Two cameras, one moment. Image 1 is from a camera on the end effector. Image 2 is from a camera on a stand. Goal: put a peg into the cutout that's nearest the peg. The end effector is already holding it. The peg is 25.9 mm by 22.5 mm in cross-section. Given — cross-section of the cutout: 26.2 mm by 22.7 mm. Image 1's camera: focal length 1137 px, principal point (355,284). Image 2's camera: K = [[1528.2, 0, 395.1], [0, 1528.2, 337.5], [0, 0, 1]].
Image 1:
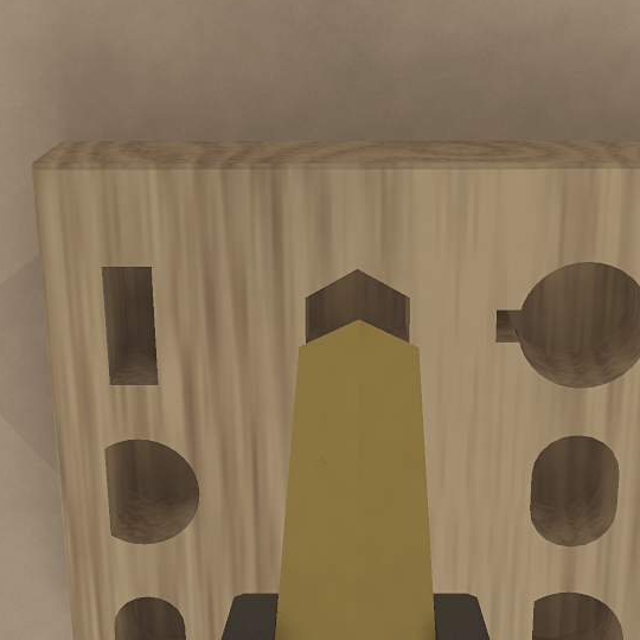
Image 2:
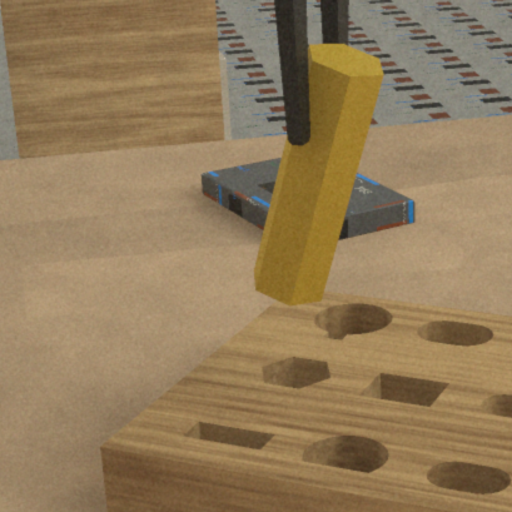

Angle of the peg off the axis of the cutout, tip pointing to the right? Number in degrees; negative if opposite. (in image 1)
0.7
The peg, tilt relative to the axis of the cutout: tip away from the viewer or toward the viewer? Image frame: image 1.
toward
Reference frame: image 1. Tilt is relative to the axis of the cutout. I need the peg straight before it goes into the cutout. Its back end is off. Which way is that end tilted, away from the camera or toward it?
Away from the camera.
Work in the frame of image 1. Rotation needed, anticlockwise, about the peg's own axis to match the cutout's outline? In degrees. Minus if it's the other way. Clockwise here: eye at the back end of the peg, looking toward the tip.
0.1
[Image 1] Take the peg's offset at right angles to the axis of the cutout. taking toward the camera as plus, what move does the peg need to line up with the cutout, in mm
-1.7 mm
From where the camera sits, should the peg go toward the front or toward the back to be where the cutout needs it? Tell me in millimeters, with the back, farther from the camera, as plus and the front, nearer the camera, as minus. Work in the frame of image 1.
+1.7 mm
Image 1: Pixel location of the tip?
(358,374)
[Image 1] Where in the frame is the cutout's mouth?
(357,326)
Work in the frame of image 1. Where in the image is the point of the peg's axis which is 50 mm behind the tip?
(356,580)
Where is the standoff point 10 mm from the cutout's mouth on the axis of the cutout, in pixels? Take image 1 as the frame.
(357,342)
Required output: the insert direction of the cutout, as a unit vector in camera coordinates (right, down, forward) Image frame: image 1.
[0.00, -0.30, 0.95]
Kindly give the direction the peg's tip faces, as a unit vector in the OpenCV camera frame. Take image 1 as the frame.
[0.01, -0.57, 0.82]
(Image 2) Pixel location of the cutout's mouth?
(296,372)
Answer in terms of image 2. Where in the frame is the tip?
(287,285)
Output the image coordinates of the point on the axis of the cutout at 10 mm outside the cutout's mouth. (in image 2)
(294,345)
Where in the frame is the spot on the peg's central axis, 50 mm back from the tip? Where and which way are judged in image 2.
(321,153)
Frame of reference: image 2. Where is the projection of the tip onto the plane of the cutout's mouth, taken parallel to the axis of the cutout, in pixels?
(291,371)
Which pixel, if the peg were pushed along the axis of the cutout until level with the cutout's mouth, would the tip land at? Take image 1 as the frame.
(358,319)
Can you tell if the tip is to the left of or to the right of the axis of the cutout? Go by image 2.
left
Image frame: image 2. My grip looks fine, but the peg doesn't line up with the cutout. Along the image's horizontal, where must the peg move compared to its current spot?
To the right of it.
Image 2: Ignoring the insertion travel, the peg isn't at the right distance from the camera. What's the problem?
It's too far from the camera.
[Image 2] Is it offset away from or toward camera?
Away
